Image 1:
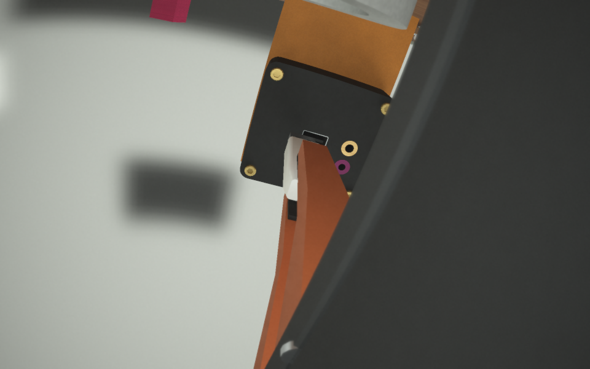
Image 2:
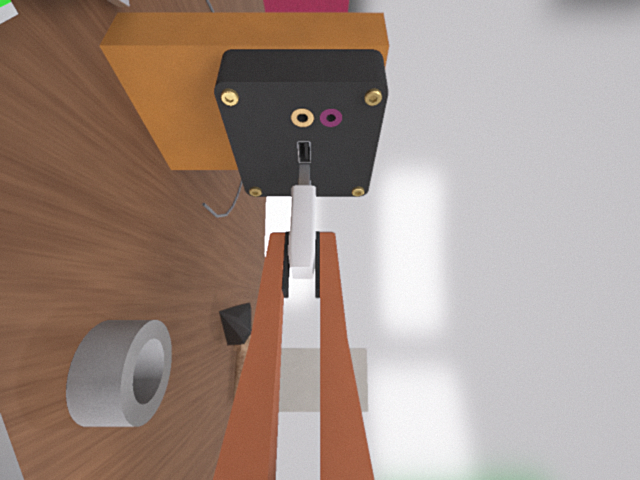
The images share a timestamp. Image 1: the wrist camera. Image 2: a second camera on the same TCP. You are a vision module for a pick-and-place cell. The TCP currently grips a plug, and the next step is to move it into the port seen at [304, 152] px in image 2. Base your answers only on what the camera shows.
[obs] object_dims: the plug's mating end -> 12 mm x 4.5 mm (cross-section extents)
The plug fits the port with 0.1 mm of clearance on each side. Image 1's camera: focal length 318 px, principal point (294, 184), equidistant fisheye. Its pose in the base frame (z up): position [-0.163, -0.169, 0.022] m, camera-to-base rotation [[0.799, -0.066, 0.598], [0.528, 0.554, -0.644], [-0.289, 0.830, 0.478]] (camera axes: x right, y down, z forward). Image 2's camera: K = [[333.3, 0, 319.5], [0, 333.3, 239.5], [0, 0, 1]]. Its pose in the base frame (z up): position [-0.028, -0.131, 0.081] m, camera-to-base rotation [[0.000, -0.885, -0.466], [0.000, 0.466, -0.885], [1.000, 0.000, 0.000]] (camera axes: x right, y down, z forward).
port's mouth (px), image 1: (314, 138)
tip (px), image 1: (301, 139)
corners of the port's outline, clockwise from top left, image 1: (304, 130), (328, 137), (324, 146), (301, 139)
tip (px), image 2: (304, 173)
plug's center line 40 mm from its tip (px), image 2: (302, 254)
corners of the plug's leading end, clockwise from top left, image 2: (299, 163), (309, 163), (310, 182), (300, 182)
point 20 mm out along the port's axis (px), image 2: (303, 189)
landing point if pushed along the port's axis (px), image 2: (305, 163)
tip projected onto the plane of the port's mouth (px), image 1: (301, 134)
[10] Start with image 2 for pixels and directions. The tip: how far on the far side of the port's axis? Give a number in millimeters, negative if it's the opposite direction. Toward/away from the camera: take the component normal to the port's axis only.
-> 7
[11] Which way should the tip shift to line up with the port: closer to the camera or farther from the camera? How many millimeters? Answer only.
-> closer, 7 mm
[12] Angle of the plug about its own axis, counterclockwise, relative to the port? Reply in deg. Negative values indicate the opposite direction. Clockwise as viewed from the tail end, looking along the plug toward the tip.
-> 0
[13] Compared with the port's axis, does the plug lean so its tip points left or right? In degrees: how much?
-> 0 deg
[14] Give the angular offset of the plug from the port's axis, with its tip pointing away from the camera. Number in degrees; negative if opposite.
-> 0
